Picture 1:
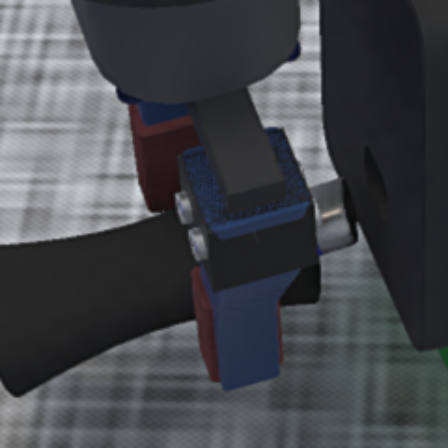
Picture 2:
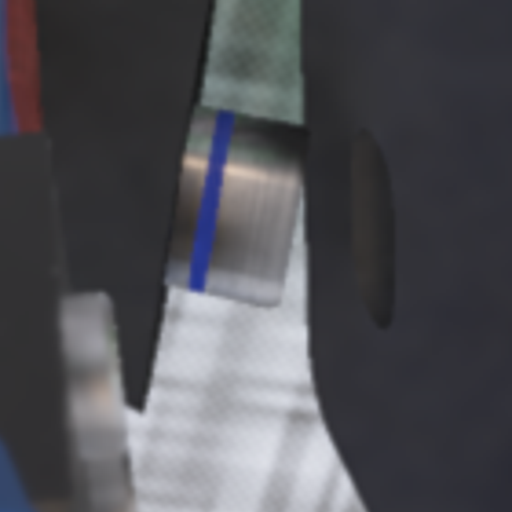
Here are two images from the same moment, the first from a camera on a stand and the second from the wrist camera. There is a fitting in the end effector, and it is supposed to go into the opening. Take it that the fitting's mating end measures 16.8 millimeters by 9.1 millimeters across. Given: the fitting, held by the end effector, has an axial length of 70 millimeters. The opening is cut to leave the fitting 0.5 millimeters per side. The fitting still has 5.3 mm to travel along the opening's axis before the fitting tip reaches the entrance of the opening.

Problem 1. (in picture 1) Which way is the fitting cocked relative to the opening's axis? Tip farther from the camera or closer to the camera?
closer
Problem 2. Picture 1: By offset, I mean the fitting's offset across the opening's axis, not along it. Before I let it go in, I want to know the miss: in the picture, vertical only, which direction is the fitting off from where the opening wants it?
Down
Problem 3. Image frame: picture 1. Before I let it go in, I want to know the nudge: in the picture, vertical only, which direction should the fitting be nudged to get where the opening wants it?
Up
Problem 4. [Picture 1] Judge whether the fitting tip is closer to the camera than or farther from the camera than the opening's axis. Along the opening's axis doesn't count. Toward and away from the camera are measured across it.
farther
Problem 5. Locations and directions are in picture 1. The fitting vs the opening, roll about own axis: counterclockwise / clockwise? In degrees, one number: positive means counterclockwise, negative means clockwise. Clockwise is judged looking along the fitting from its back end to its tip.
9
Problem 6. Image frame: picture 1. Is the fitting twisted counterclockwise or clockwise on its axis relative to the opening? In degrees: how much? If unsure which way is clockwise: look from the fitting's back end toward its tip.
9° counterclockwise
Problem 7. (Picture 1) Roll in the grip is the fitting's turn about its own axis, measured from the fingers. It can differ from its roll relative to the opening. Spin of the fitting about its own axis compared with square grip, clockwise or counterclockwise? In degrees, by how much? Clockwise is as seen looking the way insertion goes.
25° counterclockwise
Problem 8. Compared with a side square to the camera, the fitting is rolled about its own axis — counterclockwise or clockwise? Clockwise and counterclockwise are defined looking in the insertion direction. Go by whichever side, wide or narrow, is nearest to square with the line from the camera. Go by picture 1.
clockwise
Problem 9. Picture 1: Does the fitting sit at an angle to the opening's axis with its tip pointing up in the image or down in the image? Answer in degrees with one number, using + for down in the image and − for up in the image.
-8
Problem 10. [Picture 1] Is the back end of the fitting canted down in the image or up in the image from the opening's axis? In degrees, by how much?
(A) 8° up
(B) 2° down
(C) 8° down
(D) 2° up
C
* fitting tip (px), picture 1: (350, 210)
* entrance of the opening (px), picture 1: (376, 183)
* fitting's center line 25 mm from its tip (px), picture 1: (225, 250)
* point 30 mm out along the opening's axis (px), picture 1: (220, 210)
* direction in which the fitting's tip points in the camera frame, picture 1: [0.94, -0.29, -0.18]
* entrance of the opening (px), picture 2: (372, 229)
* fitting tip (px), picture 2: (294, 218)
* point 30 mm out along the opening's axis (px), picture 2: (20, 269)
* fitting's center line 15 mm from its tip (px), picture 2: (127, 183)
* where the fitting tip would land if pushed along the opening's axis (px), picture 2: (353, 211)
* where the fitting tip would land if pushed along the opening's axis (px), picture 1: (377, 205)
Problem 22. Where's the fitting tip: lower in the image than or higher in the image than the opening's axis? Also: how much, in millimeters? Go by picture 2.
2 mm higher
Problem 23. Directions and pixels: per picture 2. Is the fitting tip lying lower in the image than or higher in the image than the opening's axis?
higher
